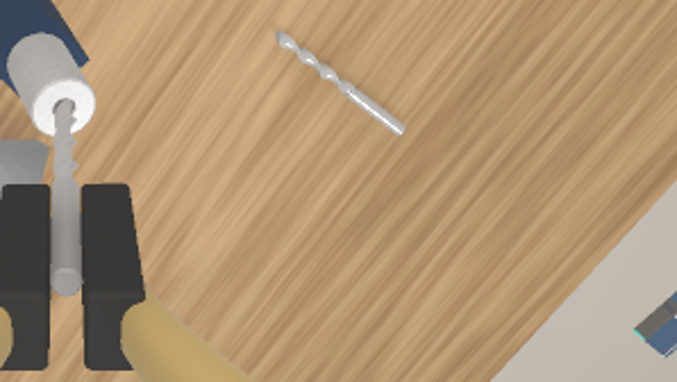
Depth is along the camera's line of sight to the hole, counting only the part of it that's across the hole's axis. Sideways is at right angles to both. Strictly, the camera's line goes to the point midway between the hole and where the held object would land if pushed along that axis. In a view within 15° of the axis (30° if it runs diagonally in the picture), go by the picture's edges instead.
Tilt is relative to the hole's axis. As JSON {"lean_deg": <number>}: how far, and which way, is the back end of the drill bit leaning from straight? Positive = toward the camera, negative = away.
{"lean_deg": 18}
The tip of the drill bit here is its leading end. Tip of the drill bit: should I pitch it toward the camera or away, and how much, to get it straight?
Toward, 18°
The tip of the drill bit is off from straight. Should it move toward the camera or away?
toward
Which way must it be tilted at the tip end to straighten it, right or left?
left
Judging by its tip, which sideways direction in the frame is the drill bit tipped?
Right
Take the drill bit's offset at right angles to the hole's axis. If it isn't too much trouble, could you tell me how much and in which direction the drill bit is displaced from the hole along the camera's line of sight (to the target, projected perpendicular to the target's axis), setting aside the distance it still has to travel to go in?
3.6 mm toward the camera
